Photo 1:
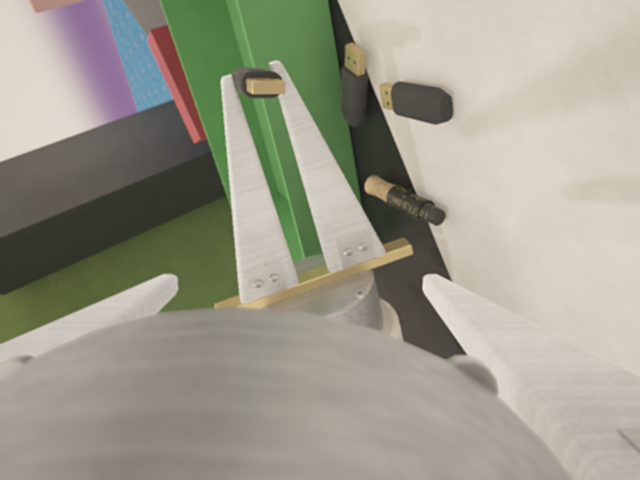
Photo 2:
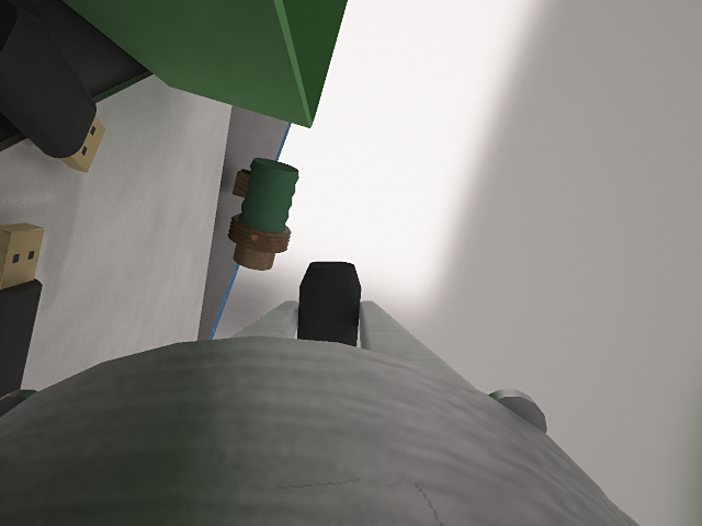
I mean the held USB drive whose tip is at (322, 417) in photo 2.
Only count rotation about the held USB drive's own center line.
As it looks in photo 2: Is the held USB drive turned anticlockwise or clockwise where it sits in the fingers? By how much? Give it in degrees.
Anticlockwise, 17°

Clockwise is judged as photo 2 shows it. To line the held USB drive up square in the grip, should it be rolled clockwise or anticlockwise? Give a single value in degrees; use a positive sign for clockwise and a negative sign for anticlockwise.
17

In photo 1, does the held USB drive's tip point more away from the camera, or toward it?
Toward
